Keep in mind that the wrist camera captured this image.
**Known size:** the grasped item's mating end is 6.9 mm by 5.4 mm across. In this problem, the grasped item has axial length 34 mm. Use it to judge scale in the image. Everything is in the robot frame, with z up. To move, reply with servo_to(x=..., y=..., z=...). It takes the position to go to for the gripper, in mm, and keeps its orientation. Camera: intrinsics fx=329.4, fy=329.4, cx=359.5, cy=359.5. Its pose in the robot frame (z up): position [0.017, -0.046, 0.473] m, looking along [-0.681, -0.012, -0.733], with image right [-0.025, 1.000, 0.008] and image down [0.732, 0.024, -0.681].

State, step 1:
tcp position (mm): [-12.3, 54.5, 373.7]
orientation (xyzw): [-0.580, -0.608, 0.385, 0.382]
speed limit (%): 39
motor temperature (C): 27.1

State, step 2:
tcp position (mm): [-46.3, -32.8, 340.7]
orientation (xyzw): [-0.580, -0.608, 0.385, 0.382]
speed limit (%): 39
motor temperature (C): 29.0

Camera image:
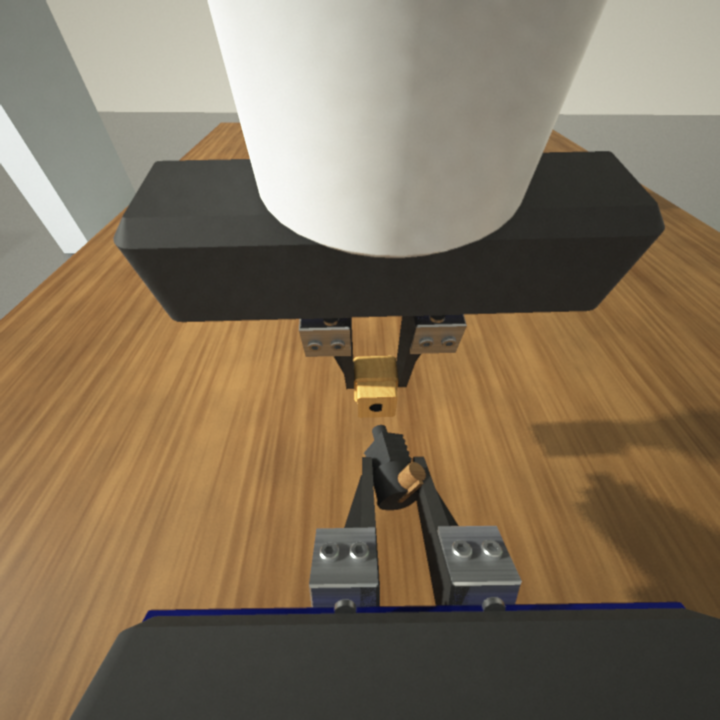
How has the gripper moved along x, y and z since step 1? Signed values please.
[-34.0, -87.3, -33.0]

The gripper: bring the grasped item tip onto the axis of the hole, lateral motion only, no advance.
servo_to(x=-46.4, y=-32.9, z=339.5)
